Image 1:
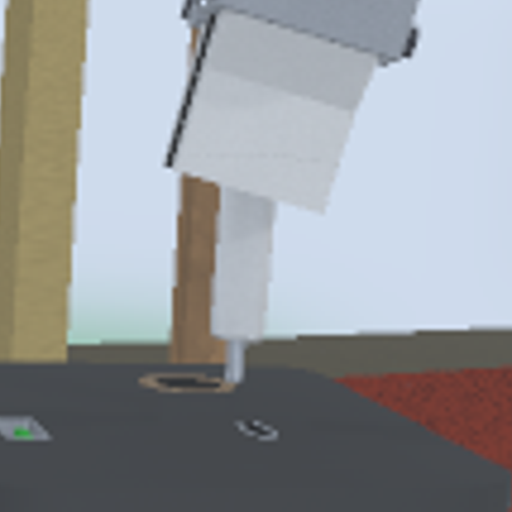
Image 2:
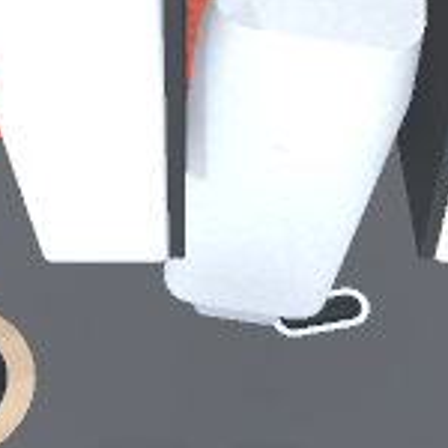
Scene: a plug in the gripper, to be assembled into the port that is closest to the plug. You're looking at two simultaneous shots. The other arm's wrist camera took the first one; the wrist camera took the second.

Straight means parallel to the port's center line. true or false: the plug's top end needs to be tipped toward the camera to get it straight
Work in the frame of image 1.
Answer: false

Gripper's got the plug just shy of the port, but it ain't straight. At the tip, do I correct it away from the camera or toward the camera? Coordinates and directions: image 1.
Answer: Toward

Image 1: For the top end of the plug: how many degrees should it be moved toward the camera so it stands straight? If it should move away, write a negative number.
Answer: -3°

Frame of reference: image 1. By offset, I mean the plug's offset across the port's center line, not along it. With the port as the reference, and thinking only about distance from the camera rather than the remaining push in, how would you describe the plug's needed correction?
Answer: Closer to the camera

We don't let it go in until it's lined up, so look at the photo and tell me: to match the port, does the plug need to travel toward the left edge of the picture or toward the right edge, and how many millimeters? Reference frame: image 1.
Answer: Toward the right edge, 3.9 mm

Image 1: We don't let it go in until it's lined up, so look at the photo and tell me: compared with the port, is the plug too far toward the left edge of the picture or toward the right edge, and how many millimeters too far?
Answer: Toward the left edge, 3.9 mm
